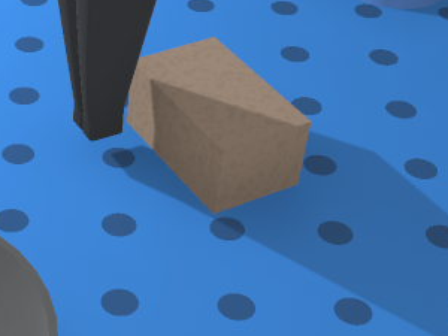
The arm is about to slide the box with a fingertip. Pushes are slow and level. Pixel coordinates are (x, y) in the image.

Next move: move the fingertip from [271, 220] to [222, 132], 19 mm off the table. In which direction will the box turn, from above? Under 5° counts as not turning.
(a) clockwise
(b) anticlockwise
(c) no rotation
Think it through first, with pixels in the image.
In the image, it goes mostly up.
The center of mass is at [213, 121].
The push's line passes through the center of mass.
Pushing up, through the center of mass, slides it with almost no turn.
Answer: c
